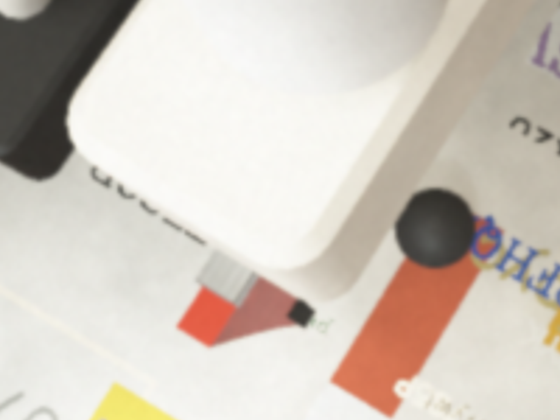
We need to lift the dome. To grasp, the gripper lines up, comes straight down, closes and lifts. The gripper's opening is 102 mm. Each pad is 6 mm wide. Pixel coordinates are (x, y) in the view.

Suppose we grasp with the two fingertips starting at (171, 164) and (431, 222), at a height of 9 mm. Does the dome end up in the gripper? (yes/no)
no
